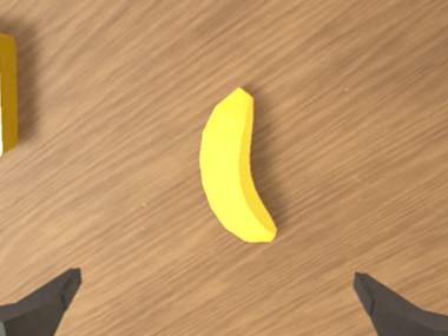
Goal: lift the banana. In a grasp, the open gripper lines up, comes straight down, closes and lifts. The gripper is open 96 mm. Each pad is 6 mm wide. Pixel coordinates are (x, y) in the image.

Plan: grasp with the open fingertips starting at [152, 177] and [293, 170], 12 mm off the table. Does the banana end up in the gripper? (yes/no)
yes
